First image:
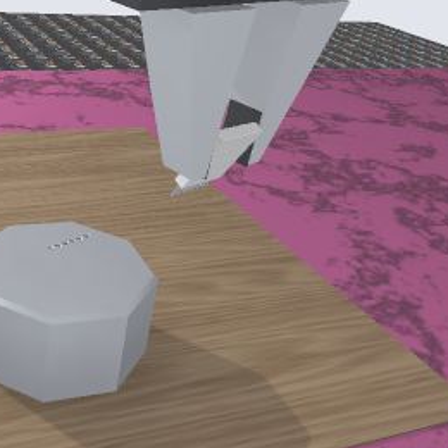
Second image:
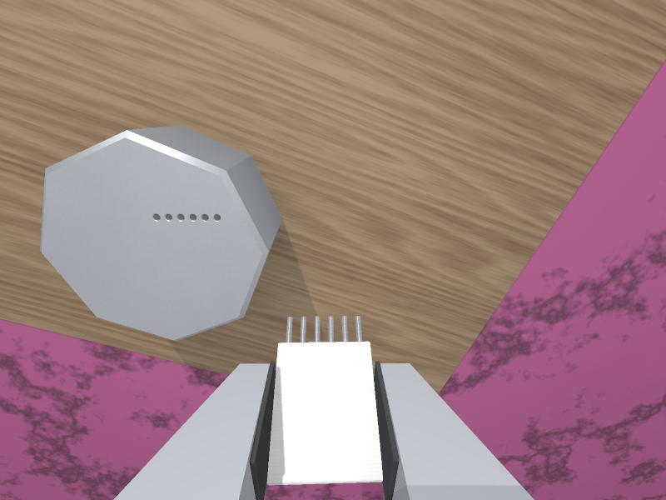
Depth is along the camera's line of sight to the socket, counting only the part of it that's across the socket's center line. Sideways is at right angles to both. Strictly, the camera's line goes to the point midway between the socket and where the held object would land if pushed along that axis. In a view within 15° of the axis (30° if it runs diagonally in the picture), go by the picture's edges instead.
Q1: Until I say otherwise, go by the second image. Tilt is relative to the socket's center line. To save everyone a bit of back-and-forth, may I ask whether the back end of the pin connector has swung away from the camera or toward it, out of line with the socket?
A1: Away
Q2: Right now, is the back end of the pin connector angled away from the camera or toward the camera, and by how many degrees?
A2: Away from the camera, 27 degrees
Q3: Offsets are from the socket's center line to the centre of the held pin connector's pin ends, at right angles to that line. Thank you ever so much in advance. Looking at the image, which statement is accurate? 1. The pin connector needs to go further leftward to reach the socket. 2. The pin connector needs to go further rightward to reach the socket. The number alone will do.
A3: 1
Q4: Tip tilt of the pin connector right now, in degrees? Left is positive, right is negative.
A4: +14°
